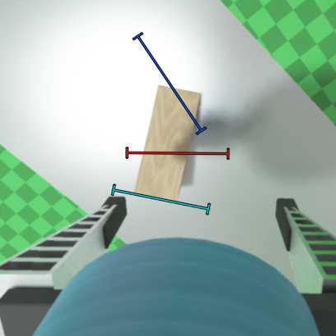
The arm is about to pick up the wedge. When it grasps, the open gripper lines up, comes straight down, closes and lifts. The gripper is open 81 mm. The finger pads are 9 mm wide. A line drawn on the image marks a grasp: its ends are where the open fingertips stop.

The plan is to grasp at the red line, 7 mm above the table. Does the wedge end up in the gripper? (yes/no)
yes
